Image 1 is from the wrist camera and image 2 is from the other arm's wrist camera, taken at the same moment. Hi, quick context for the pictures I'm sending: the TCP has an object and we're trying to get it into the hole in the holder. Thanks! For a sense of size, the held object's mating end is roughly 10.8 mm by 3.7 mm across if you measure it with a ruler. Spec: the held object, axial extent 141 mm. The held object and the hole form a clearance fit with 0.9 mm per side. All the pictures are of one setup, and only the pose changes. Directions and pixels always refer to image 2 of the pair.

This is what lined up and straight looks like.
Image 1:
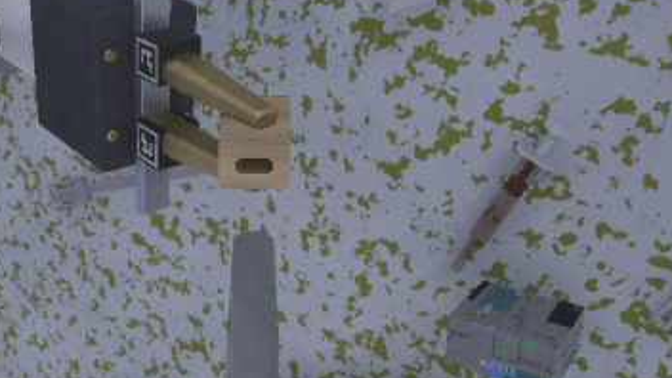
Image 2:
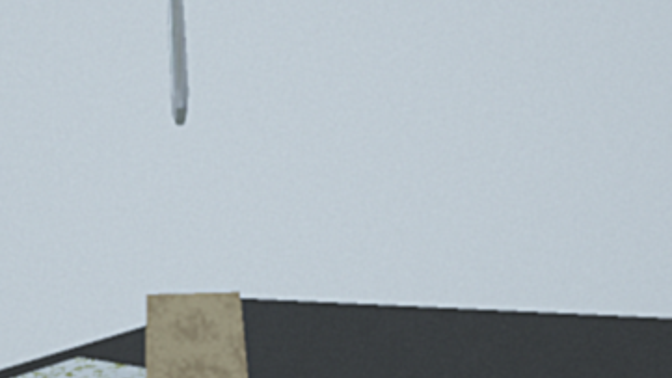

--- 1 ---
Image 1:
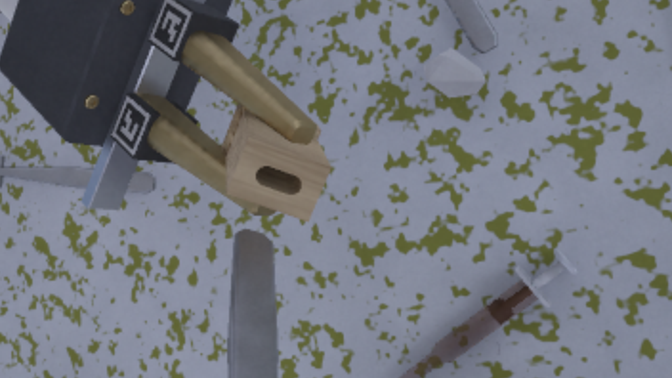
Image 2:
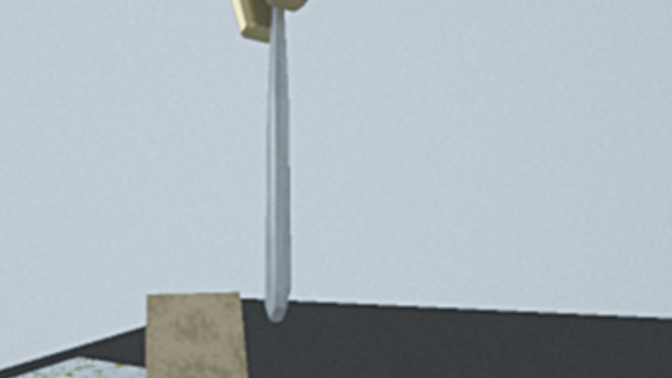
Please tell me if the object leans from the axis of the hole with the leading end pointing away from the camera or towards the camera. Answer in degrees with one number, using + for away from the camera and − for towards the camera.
-1
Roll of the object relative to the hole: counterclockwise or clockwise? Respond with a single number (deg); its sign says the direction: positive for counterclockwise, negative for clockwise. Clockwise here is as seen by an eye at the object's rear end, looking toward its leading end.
3
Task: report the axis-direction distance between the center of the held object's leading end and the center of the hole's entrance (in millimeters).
0

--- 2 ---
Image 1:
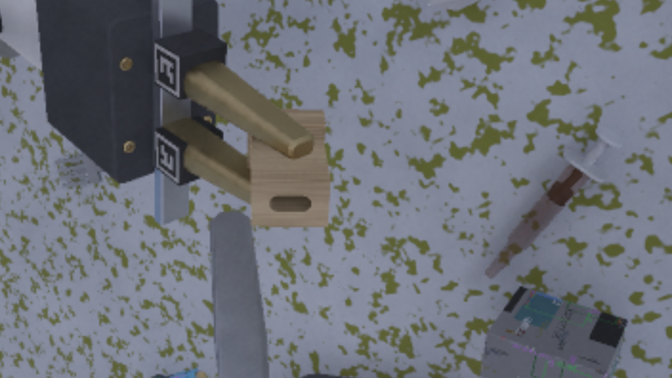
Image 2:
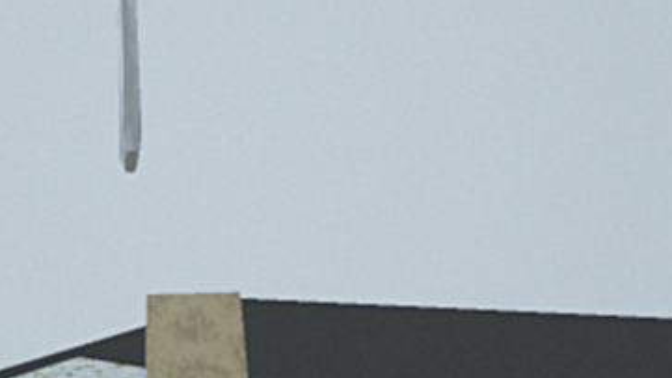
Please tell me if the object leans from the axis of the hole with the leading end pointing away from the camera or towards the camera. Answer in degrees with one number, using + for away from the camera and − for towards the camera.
-4
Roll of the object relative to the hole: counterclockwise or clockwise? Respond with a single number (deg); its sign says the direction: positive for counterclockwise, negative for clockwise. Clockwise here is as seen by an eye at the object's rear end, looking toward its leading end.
5
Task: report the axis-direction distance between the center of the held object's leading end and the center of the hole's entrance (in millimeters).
24
